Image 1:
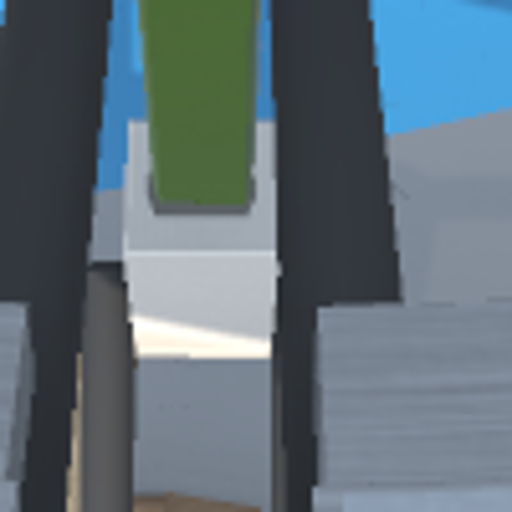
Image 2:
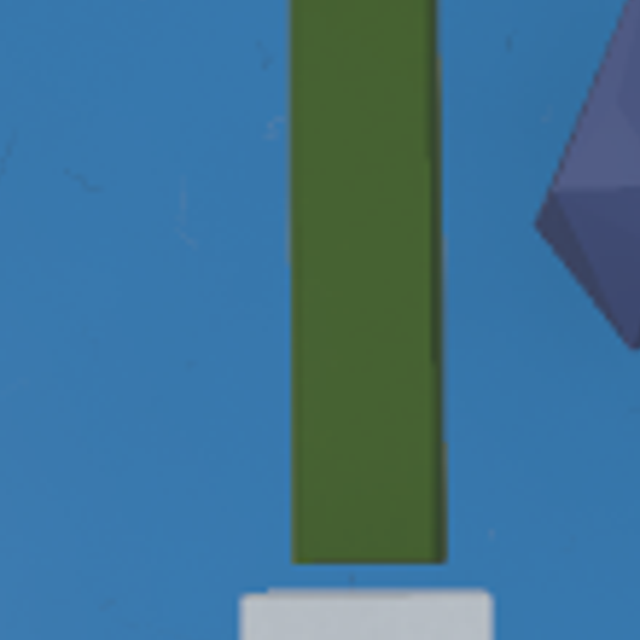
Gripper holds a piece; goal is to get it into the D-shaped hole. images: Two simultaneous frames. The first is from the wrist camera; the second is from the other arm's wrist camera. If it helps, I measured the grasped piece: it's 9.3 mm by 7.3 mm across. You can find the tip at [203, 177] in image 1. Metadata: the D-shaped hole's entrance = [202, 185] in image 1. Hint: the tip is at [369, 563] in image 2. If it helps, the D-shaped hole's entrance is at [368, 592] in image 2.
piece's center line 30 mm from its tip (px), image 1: [199, 20]
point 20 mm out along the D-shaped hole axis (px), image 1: [200, 89]
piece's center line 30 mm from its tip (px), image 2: [364, 71]
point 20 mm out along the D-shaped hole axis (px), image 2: [365, 259]
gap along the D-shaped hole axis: 1.7 mm
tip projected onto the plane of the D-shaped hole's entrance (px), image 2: [370, 592]
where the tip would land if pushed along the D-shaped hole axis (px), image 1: [203, 184]
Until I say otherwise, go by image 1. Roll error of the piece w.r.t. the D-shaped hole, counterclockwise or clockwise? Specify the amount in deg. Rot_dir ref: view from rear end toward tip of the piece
0°
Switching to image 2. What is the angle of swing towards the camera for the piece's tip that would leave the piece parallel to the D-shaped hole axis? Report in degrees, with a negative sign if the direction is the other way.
0
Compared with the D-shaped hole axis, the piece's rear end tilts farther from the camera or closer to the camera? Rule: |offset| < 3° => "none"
none
